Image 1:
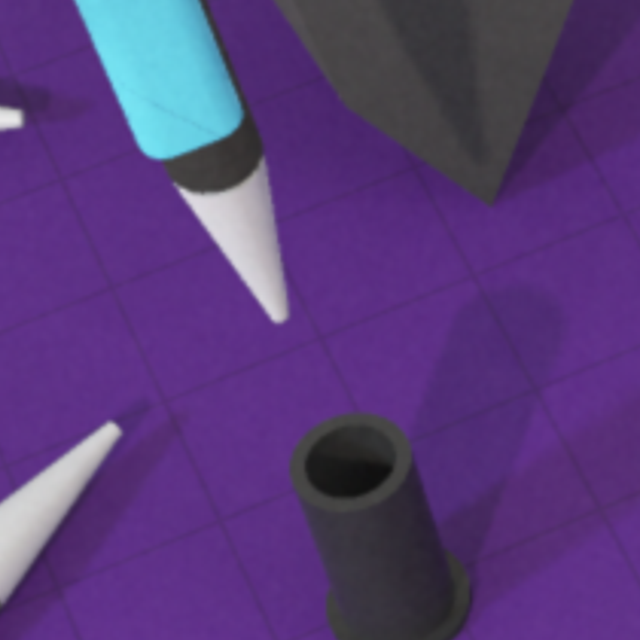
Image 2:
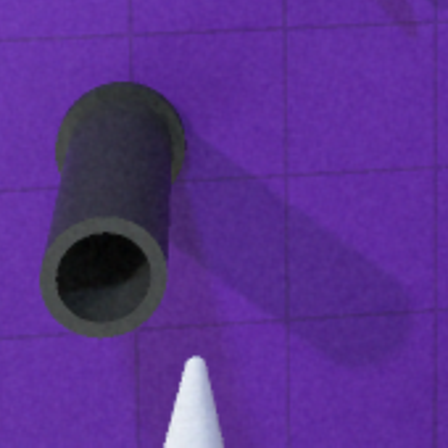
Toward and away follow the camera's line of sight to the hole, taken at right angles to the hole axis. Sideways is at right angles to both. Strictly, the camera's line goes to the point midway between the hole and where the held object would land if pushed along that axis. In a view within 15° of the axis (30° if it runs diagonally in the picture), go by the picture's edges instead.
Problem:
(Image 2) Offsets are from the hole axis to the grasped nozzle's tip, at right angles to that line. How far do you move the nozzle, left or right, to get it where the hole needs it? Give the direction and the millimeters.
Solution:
11.7 mm left
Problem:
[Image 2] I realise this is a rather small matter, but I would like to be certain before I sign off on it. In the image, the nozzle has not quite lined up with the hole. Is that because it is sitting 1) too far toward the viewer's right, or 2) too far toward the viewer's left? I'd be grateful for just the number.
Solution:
1
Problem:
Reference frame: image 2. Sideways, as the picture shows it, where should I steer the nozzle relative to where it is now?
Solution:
Further left
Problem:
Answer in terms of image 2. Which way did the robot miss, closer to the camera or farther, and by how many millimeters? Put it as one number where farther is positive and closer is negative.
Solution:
-2.1 mm
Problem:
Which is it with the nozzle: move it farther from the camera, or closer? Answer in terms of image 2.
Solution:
Move it farther from the camera, 2.1 mm.
